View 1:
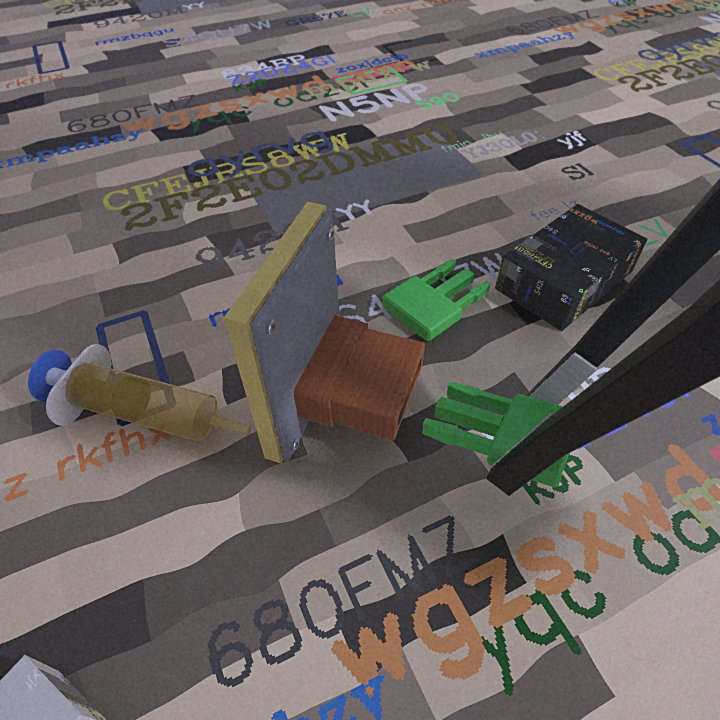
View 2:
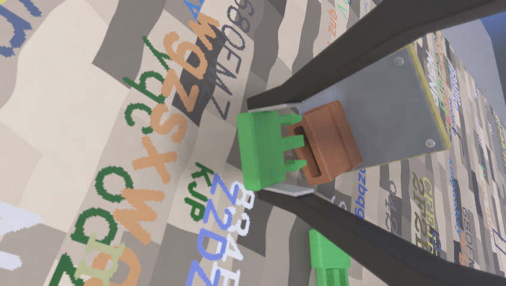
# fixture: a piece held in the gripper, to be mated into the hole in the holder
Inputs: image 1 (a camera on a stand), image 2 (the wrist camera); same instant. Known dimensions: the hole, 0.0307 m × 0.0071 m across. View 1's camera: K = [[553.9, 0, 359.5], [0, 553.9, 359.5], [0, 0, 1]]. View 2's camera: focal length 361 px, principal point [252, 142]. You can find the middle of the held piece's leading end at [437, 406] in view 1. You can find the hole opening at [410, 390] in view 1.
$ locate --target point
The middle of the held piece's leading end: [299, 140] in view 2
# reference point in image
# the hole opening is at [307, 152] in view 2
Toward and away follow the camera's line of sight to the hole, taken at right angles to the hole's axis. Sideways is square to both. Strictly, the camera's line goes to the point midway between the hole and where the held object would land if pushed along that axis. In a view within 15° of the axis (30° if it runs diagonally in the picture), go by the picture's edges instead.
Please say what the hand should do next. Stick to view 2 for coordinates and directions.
Swing the piece's tail end 6.0° down in the image and 8.3° away from the camera, pivoting on its tip. Roll it 13.2° counterclockwise, as seen from its tail end. Move the piece 7.5 mm down in the image and 7.8 mm away from the camera. Then slide it straight in.
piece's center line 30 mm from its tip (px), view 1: [518, 432]
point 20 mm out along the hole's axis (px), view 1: [460, 404]
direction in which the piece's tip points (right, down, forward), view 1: [-0.88, -0.26, 0.40]
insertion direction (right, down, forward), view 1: [-0.94, -0.26, 0.23]
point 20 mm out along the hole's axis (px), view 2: [287, 162]
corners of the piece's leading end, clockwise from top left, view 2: [292, 116], [301, 115], [306, 165], [297, 165]
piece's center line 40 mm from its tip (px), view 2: [256, 150]
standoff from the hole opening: 12.5 mm
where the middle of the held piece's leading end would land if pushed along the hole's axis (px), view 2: [311, 134]
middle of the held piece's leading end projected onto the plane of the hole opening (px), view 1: [404, 397]
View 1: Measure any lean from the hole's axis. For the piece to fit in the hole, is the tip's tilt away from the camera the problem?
Yes
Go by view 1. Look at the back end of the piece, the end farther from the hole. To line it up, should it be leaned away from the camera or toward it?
Away
